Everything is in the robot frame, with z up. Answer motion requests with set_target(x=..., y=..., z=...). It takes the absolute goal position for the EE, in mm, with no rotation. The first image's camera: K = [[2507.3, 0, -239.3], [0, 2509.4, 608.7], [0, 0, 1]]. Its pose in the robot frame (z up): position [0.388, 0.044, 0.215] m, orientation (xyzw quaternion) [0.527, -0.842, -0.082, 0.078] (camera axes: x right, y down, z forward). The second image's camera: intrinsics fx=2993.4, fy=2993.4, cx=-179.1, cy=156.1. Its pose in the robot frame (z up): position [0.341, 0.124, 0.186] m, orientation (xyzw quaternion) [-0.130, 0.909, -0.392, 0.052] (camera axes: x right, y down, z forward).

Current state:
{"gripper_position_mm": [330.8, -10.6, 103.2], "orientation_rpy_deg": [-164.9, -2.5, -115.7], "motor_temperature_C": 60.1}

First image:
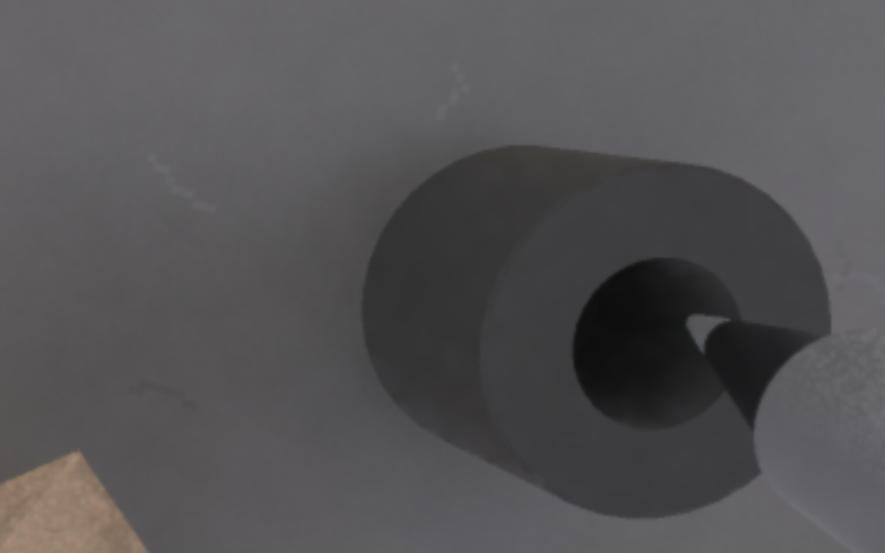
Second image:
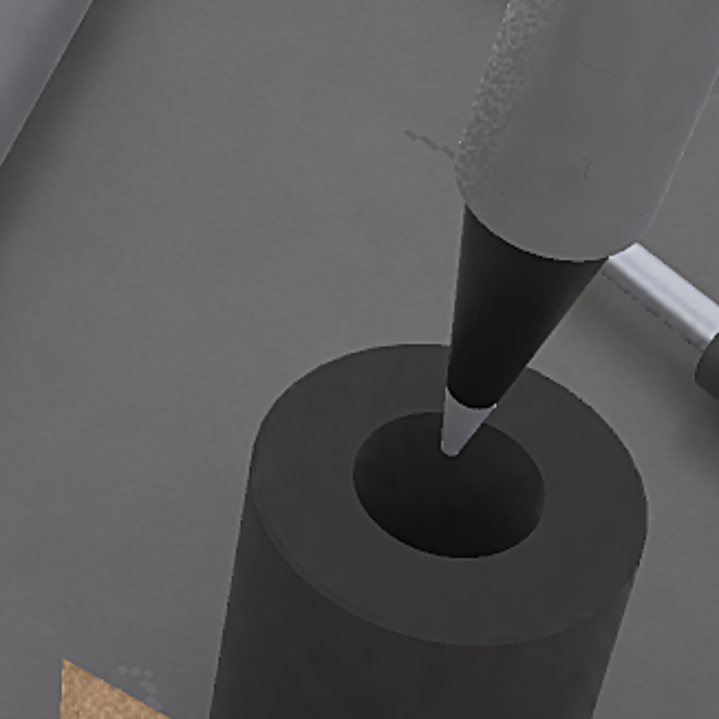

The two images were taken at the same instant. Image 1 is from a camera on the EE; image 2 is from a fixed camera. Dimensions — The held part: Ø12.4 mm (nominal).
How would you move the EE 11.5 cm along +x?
set_target(x=445.8, y=-10.6, z=103.2)
